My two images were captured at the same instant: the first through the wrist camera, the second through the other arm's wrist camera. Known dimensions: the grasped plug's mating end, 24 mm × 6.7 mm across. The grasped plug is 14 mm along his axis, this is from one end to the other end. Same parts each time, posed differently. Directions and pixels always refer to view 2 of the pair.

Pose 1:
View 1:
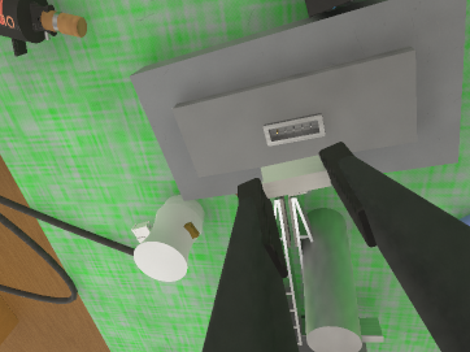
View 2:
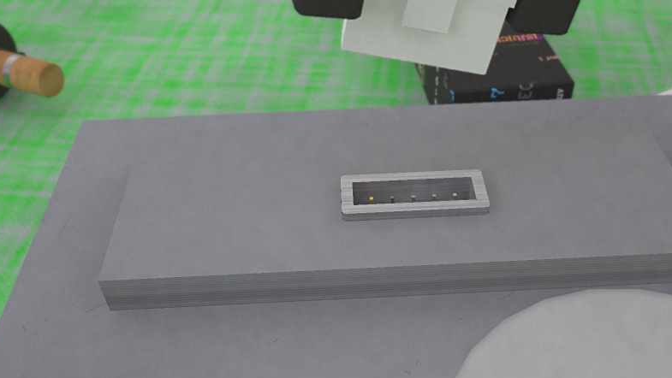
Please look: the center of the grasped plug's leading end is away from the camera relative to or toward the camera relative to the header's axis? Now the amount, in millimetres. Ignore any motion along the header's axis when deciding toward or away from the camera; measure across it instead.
2.2 mm toward

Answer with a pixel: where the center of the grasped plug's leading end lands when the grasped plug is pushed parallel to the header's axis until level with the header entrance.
(407, 197)

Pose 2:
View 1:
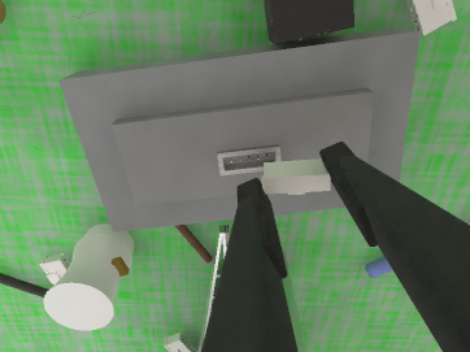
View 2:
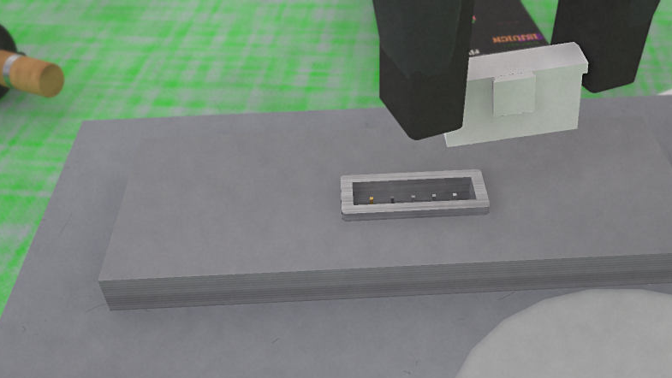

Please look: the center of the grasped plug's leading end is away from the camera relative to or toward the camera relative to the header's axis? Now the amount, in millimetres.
4.9 mm away

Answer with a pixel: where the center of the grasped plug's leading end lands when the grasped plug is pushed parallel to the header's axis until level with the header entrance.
(499, 182)

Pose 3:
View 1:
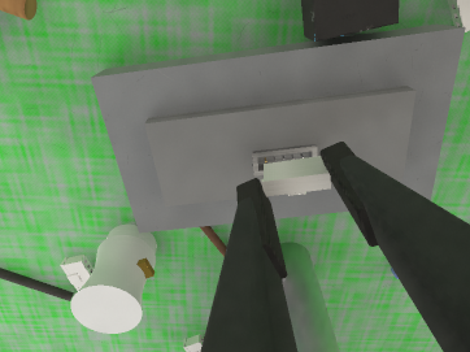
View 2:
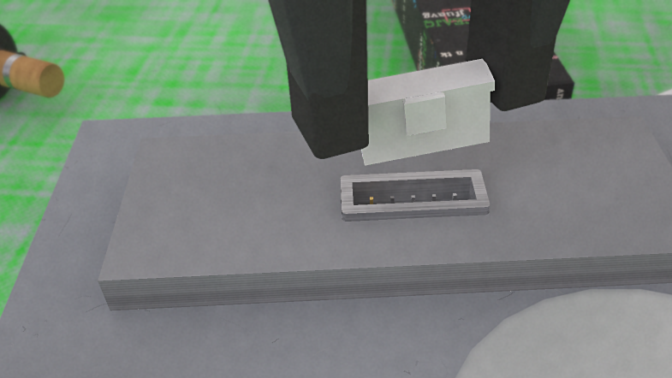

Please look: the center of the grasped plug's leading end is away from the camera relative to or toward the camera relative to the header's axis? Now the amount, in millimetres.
2.5 mm away

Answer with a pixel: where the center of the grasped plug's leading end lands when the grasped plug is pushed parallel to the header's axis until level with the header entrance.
(421, 183)

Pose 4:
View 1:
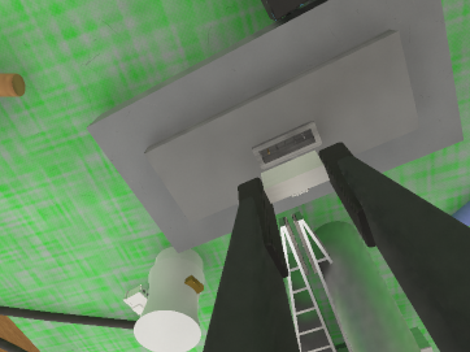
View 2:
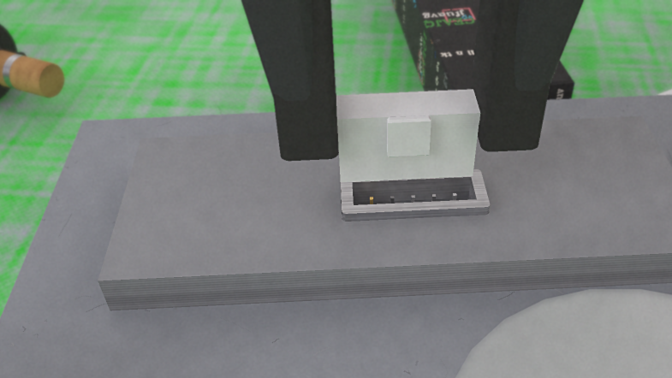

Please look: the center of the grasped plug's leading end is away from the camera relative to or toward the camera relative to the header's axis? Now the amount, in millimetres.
5.2 mm toward

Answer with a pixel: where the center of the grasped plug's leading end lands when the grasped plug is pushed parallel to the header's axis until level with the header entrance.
(403, 207)

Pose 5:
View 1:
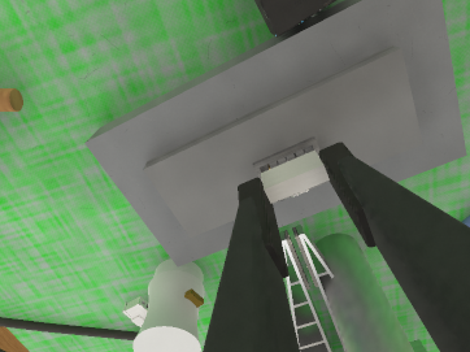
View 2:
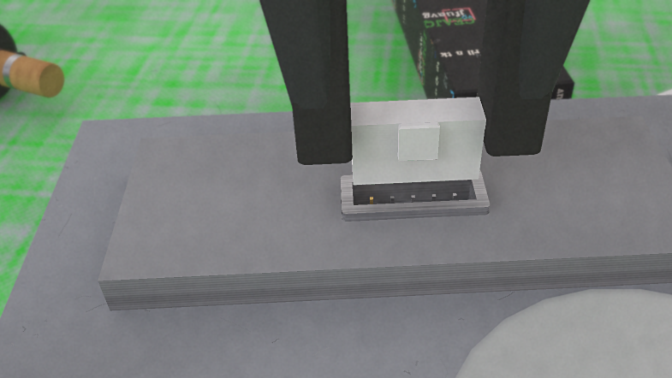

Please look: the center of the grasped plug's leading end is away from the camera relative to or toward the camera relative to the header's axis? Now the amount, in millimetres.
0.0 mm

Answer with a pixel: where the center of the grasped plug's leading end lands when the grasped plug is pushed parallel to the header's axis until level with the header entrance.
(413, 190)

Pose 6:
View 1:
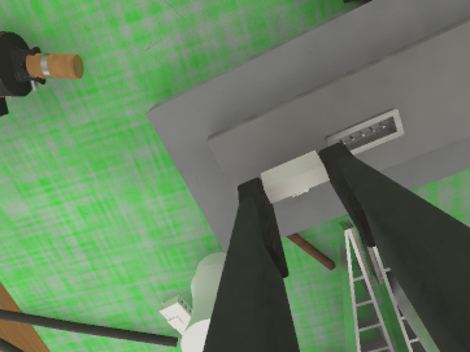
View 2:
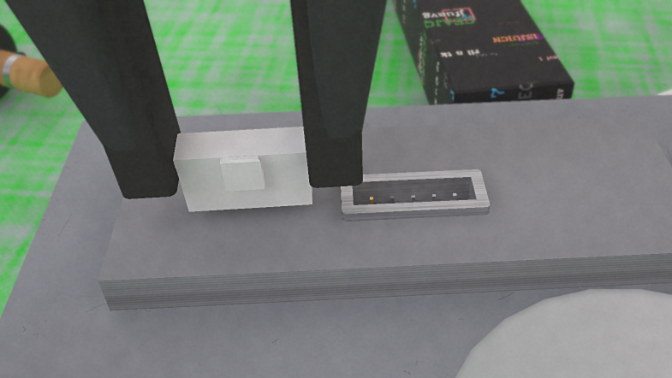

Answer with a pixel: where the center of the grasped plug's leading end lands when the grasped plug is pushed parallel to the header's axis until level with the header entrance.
(252, 198)
